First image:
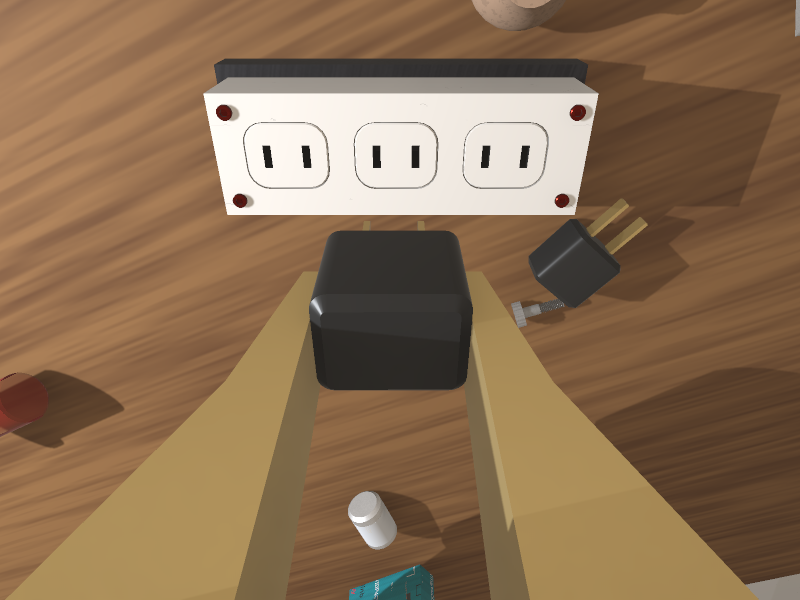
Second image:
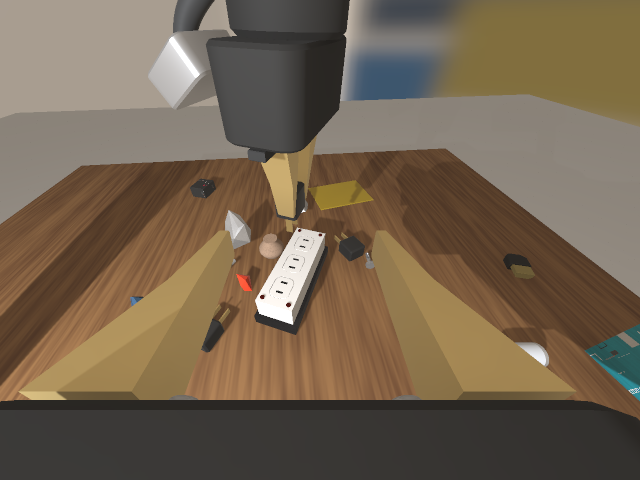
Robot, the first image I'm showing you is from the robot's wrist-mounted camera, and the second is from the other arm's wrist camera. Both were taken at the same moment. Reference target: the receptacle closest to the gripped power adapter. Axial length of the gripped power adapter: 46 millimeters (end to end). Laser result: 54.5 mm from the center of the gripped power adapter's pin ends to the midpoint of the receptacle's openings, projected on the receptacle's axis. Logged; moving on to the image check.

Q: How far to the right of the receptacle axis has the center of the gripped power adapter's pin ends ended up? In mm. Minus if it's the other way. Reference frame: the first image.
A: 0

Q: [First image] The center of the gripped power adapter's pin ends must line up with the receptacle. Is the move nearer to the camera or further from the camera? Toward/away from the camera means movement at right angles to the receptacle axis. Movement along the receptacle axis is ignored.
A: nearer
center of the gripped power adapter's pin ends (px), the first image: (394, 232)
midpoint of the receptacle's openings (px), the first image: (396, 156)
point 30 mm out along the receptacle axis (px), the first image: (395, 190)
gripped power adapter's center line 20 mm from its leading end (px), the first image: (393, 274)
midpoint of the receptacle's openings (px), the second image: (294, 263)
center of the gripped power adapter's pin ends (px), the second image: (292, 227)
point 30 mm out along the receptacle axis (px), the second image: (292, 244)
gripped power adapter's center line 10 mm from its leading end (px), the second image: (291, 219)
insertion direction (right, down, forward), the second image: [0.01, 0.72, 0.70]
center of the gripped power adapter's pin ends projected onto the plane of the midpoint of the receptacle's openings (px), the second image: (295, 263)
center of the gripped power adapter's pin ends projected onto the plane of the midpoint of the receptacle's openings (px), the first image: (396, 160)

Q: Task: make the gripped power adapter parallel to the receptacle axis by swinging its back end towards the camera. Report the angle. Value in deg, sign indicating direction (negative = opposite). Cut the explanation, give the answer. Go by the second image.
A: 0.2
